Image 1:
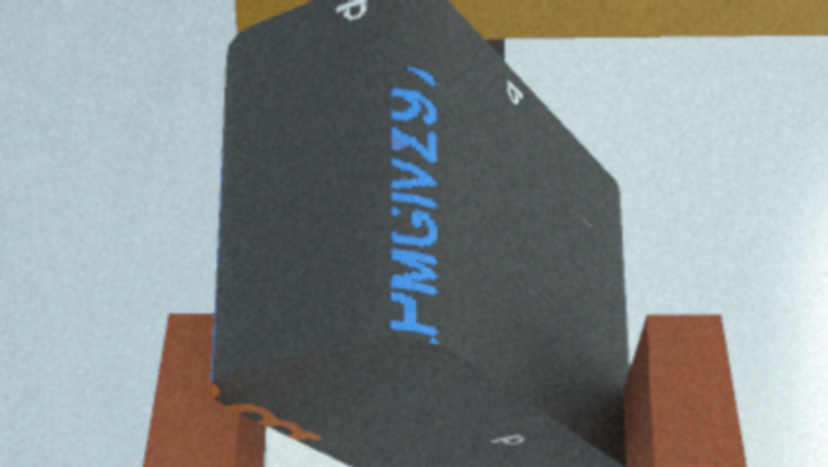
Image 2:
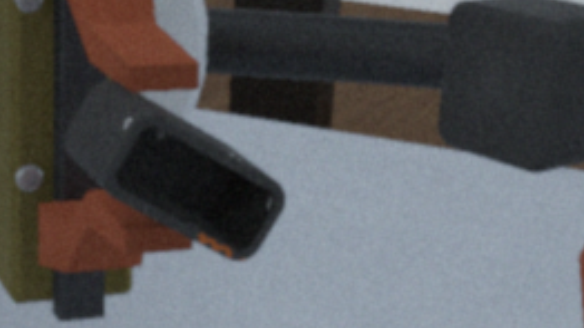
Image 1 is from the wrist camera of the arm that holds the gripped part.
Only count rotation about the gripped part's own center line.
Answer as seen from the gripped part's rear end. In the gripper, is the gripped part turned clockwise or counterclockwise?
Counterclockwise
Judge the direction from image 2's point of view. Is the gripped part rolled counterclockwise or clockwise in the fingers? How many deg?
31° clockwise
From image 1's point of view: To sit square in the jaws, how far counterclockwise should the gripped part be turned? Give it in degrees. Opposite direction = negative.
-31
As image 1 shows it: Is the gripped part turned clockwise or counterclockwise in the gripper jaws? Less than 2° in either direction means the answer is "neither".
Counterclockwise
